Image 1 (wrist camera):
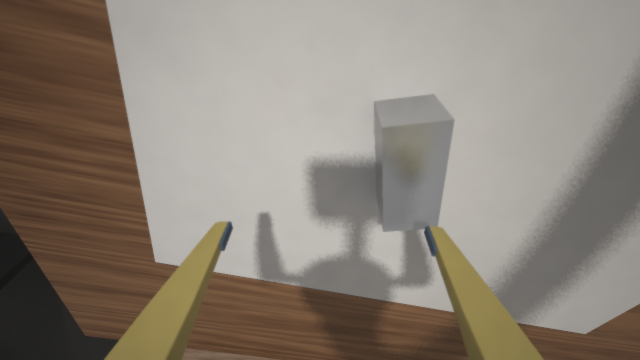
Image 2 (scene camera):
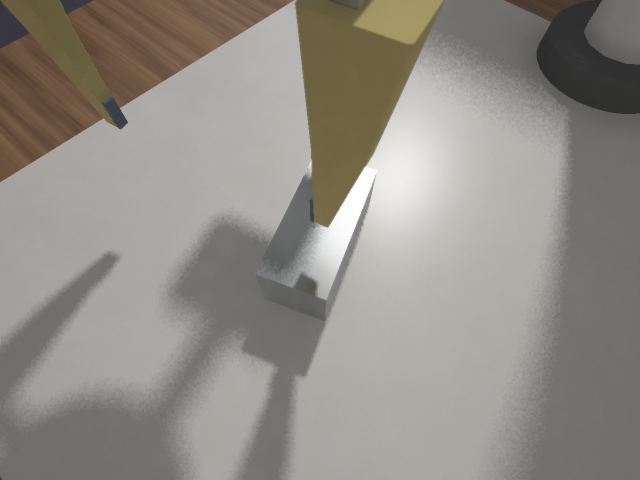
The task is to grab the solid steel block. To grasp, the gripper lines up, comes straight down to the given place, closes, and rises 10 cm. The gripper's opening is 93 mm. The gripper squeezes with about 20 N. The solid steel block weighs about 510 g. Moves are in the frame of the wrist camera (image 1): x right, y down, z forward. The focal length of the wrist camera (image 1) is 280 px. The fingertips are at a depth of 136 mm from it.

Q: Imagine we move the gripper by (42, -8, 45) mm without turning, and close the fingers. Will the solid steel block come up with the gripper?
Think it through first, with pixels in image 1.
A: Open fingertips: (318, 200) and (464, 203)
Their height above the table: 9 mm
Way in: clear.
The fingers overlap it by 22 mm from their tips.
Width at the pads: 30 mm
Once gripped, the pads press on it head-on.
Weight: about 510 g
Center of mass: (406, 167), 33 mm horizontally from the middle of where it's gripped
The pads can hold that.
Answer: Yes

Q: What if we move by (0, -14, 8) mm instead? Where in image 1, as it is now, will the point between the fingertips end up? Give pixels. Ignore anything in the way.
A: (327, 196)

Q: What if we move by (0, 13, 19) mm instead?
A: (326, 243)
